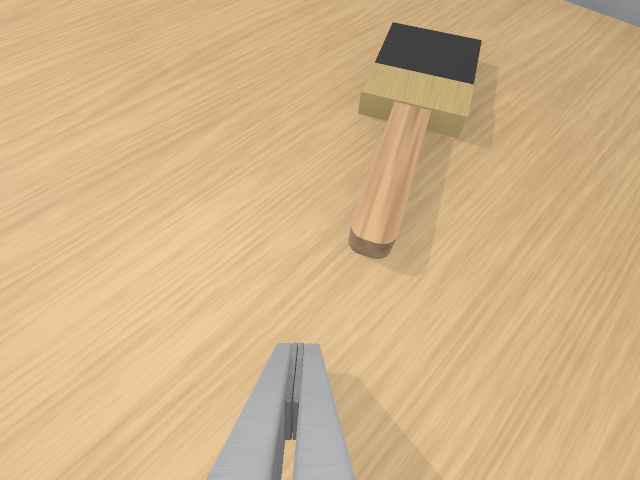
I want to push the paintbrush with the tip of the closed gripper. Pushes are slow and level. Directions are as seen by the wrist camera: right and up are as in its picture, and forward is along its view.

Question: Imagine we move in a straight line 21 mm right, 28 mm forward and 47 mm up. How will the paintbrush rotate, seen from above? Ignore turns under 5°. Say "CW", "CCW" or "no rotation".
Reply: no rotation

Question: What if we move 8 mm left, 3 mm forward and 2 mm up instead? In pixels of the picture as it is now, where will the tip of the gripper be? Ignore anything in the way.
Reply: [274, 350]
